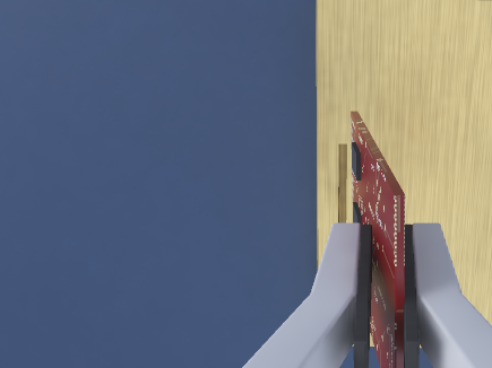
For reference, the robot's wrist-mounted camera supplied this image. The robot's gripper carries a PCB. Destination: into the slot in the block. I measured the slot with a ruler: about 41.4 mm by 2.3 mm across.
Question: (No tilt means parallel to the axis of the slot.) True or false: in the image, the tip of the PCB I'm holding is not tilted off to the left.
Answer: False
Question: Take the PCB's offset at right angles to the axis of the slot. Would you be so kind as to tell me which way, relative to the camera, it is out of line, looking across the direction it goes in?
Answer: Toward the camera
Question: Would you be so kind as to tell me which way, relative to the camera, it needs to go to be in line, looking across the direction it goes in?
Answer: Away from the camera
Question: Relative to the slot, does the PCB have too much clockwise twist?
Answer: No.
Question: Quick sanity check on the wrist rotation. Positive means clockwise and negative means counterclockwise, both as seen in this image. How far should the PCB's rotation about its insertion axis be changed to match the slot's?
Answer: 1.9°
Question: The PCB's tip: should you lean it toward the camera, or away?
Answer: toward
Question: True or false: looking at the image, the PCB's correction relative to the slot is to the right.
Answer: False
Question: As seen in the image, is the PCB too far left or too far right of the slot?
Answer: Too far right
